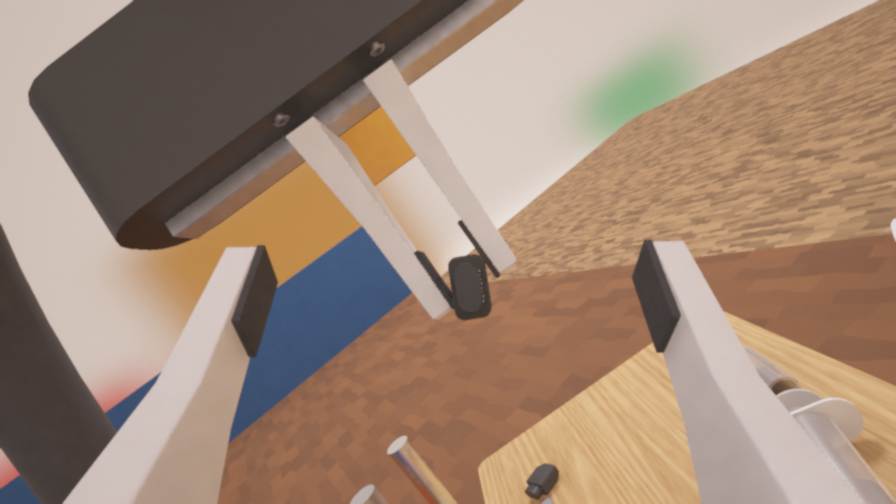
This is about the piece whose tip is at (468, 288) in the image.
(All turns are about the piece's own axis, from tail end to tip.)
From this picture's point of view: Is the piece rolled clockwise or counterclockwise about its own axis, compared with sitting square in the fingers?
clockwise
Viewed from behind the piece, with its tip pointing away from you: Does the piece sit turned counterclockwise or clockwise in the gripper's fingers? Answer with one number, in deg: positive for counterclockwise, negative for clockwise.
26
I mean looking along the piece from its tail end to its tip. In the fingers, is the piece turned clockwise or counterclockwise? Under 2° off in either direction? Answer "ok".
counterclockwise
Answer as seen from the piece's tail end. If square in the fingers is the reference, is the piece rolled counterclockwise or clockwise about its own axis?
counterclockwise
